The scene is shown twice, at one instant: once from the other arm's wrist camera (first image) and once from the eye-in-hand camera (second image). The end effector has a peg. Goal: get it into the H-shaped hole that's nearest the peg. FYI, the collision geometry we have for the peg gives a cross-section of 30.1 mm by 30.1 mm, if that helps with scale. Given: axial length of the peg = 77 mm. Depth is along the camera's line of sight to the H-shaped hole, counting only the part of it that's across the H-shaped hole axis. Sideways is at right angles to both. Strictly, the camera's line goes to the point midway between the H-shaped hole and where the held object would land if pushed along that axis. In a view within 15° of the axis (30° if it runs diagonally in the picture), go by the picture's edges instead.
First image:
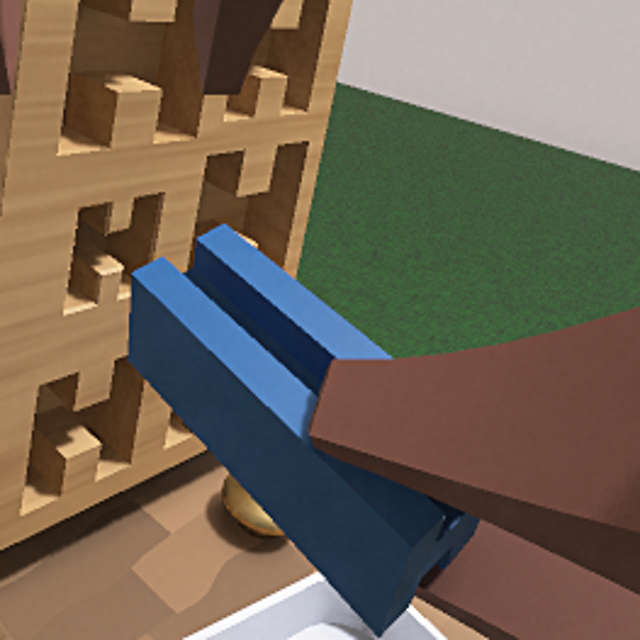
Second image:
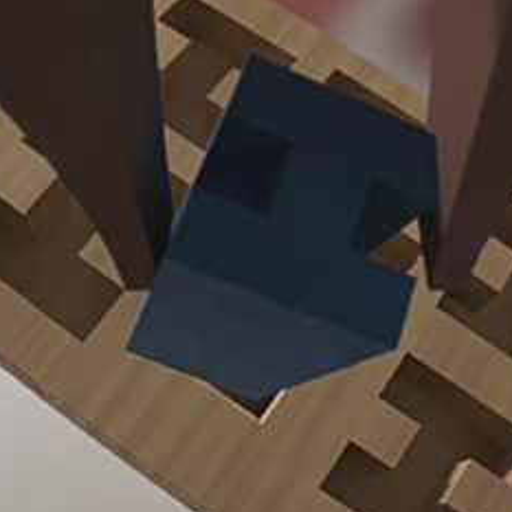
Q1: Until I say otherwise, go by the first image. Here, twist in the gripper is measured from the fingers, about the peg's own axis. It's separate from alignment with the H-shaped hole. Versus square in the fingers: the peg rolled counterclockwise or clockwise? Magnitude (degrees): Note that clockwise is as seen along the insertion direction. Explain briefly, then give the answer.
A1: Across its tip, its midline runs from [129, 318] to [219, 266]
Square in the fingers, that would run from [131, 330] to [219, 254]
So it's rolled about 18° clockwise
Final answer: 18° clockwise
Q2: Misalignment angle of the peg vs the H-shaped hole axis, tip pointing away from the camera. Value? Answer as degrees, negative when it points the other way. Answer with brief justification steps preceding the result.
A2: If it were straight, the peg would be seen about 54° from end-on
It's seen about 60° from end-on
Its tail end leans 60 - 54 = 6° away from the camera, so its tip points toward the camera
Final answer: -6
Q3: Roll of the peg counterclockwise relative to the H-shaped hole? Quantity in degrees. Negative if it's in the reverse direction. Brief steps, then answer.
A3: Across its tip, its midline runs from [129, 318] to [219, 266]
Matched to the H-shaped hole, that would run from [131, 304] to [216, 279]
So it's rolled about 17° counterclockwise
Final answer: 17
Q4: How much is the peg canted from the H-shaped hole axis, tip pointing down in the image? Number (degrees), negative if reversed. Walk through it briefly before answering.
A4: Tip at [176, 291]
50 mm back along its center line: [330, 437]
If it were straight, that would be at [341, 402]
The difference has a component of 35.6 px down in the image
At about 4.9 px/mm, that's 35.6 / 4.9 = 7.3 mm
Its tail end leans asin(7.3 / 50) = 8° that way, so its tip points up in the image
Final answer: -8
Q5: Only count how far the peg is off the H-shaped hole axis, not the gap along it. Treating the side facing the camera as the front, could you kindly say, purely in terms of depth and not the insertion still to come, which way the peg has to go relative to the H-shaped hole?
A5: Toward the back
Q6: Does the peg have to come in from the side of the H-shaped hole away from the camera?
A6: No
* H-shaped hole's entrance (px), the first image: [115, 251]
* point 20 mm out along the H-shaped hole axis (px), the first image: [162, 282]
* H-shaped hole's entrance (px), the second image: [245, 336]
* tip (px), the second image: [213, 311]
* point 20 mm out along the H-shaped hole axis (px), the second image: [251, 314]
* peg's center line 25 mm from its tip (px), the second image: [237, 286]
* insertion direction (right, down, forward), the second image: [-0.13, 0.36, 0.92]
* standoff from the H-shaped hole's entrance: 32.5 mm
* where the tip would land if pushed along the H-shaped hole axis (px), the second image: [209, 348]
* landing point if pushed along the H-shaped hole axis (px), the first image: [97, 238]
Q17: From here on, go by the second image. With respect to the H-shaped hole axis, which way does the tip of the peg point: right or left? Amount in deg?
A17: 8° left
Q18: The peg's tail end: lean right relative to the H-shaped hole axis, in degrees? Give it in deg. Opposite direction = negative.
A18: 8
